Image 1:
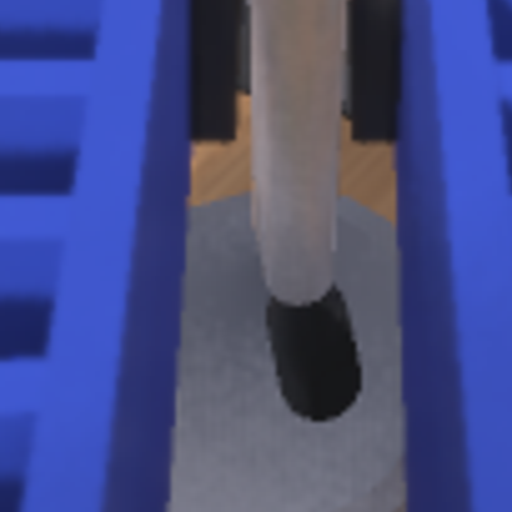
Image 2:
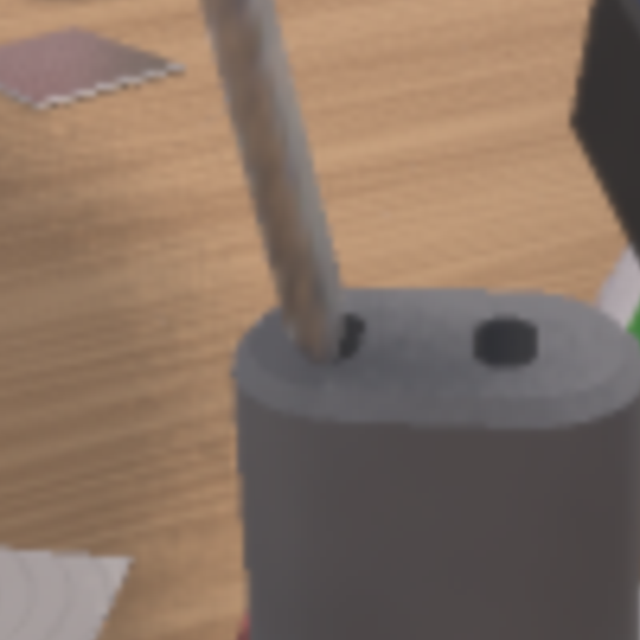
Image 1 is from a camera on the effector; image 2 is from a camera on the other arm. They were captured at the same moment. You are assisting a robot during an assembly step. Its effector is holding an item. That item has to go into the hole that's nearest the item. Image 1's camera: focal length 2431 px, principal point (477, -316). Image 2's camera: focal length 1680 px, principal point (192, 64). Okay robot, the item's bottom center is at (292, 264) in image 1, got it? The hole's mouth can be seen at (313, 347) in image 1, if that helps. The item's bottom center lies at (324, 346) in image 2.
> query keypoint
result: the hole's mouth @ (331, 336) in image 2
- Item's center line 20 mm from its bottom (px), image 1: (294, 143)
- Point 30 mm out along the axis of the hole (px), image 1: (267, 249)
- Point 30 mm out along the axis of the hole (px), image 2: (317, 44)
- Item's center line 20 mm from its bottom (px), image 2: (278, 164)
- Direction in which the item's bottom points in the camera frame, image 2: [0.24, 0.89, 0.39]
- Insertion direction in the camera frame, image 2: [0.07, 0.95, 0.29]
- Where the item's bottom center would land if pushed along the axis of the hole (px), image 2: (325, 364)
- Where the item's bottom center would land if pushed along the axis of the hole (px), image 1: (295, 270)

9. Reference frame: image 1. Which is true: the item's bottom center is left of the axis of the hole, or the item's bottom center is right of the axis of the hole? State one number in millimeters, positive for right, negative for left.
-2

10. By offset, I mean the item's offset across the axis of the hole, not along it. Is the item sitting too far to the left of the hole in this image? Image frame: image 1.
Yes

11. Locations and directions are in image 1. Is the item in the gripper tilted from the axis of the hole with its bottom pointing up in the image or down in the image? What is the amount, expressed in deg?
10° down

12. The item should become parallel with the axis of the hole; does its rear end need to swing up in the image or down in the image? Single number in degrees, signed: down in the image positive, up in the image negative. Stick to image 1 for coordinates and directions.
+10

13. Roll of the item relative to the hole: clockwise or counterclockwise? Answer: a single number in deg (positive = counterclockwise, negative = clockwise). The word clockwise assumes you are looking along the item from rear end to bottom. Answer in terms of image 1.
-1

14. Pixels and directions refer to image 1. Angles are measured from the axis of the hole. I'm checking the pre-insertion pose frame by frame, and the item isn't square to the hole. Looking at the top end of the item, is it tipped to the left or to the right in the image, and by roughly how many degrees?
To the right, about 6°

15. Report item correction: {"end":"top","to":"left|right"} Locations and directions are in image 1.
{"end":"top","to":"left"}

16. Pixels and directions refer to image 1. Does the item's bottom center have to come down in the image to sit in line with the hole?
Yes

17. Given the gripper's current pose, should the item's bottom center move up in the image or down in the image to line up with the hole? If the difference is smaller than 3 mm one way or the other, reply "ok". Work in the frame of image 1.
Down

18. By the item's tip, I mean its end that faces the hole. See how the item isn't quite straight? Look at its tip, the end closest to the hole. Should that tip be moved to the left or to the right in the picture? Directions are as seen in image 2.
Left

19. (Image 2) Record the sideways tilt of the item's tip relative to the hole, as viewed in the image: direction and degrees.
Right, 9°
